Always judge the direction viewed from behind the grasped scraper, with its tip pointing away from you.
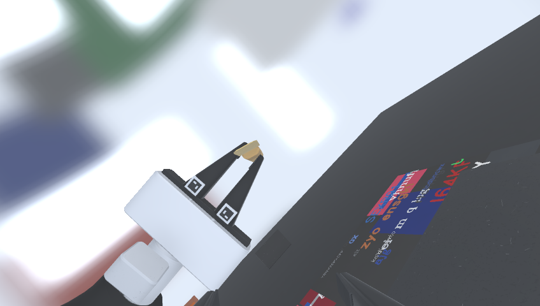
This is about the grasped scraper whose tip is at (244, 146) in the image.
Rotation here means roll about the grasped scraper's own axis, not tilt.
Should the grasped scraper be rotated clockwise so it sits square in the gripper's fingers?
yes
